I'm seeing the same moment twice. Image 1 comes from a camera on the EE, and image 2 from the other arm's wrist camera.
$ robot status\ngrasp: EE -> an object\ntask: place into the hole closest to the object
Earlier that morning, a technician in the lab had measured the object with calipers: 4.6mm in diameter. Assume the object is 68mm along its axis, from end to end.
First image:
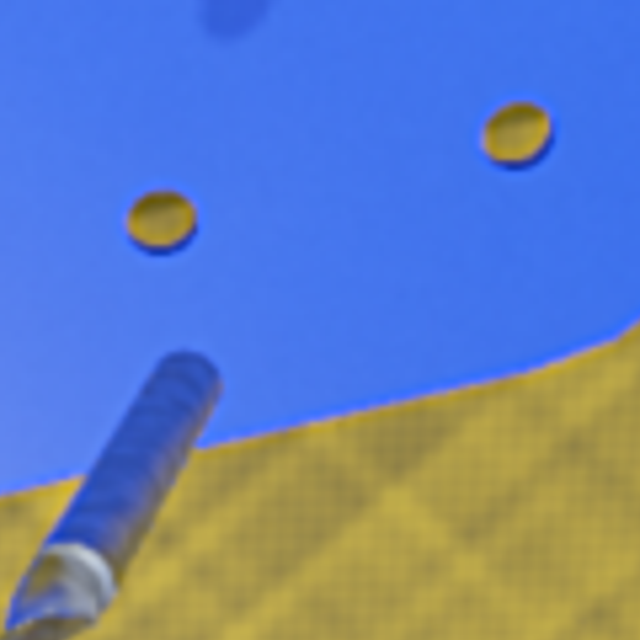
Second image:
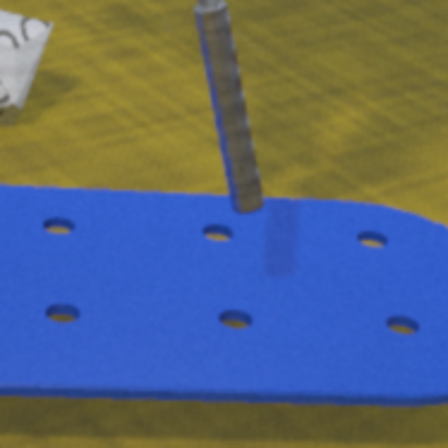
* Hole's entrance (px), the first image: (162, 222)
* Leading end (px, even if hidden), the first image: (188, 382)
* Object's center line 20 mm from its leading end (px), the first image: (114, 508)
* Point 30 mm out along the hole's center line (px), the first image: (207, 412)
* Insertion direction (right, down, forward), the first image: [0.01, -0.36, 0.93]
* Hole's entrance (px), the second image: (235, 319)
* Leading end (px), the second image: (249, 208)
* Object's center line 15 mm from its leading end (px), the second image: (229, 109)
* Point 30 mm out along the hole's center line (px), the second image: (260, 136)
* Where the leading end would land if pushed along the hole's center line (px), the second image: (232, 329)
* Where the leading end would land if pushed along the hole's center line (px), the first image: (159, 259)

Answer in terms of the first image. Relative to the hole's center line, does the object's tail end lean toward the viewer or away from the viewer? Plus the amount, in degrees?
8° toward

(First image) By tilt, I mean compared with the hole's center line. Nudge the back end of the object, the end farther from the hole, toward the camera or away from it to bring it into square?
Away from it

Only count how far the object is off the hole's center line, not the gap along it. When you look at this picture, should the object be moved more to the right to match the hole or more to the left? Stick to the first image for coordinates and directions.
right

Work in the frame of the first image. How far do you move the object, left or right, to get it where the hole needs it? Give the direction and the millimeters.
0.7 mm right

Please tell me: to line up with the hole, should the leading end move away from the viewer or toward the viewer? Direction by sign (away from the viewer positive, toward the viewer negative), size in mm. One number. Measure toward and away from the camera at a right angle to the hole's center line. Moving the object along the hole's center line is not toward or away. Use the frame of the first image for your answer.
-2.7

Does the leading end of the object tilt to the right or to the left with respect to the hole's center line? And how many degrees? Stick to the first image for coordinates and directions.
16° right

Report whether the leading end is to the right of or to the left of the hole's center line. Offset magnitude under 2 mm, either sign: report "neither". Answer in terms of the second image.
neither
